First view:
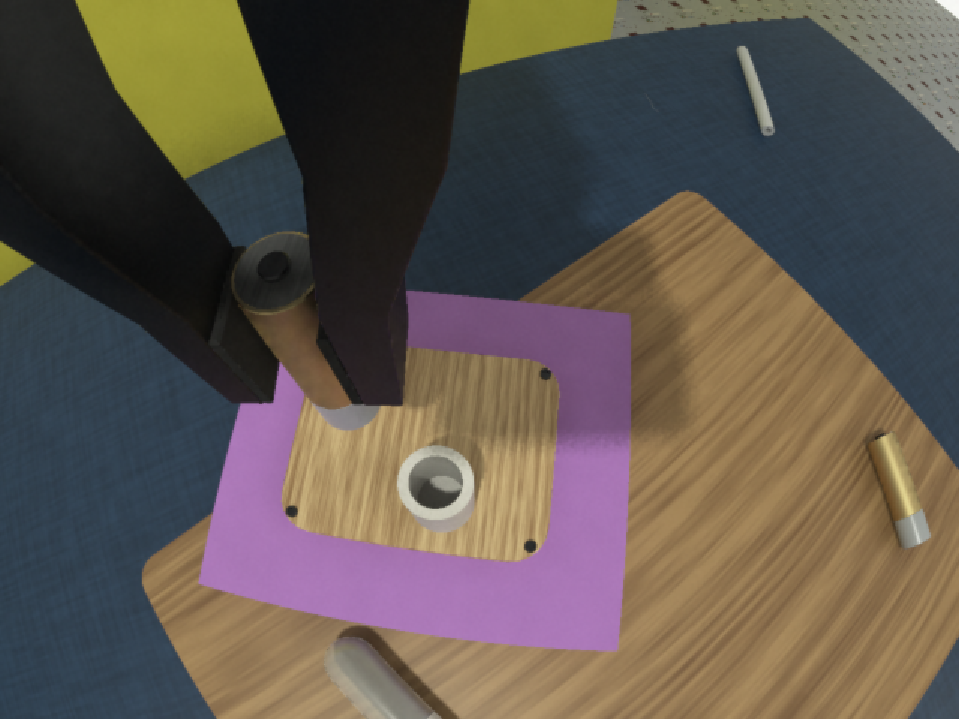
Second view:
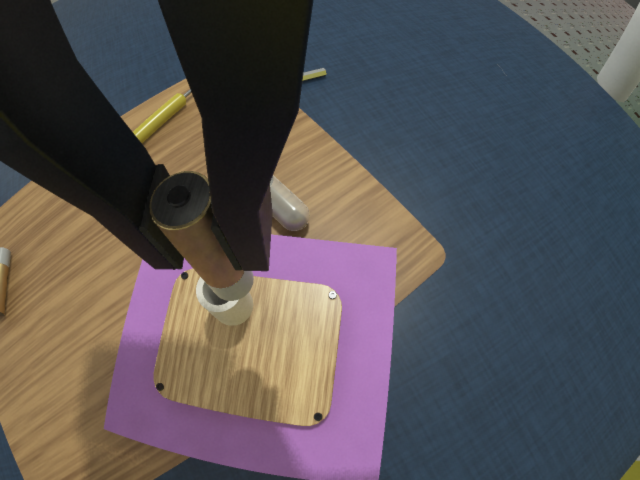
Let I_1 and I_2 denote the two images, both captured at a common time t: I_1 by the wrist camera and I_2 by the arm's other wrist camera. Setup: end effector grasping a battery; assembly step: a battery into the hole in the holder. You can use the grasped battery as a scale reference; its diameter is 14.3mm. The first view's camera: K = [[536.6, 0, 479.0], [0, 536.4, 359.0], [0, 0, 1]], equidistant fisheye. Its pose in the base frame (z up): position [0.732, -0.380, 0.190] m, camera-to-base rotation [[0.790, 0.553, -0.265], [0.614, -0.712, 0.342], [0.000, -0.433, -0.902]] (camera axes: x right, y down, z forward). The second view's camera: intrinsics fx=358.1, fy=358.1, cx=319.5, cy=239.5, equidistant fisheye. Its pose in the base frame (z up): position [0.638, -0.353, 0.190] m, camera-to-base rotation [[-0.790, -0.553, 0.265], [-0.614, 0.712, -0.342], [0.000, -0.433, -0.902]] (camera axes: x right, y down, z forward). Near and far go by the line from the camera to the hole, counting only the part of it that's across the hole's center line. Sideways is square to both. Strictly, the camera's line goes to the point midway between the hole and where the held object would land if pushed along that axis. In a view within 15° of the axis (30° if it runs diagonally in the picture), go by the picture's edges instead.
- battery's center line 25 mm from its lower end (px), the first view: (320,349)
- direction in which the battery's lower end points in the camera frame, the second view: [0.00, 0.43, 0.90]
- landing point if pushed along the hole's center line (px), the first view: (380,449)
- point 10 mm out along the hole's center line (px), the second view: (212,281)
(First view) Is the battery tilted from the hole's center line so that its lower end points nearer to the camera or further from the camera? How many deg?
0 deg
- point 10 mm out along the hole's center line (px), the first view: (432,474)
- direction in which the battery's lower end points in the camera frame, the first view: [0.00, 0.43, 0.90]
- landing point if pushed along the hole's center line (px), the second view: (253,310)
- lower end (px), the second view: (232,280)
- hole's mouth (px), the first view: (435,482)
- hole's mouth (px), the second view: (218,288)
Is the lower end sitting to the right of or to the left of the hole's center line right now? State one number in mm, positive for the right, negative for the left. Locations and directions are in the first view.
-9.7
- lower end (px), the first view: (350,400)
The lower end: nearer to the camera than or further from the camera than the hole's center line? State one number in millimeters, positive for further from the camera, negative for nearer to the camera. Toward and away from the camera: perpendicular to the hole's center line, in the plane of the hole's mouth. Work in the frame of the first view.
+16.0
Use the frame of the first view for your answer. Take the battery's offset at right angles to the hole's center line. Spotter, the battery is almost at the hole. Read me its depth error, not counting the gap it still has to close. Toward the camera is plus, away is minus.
-16.0 mm
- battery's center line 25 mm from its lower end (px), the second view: (211,248)
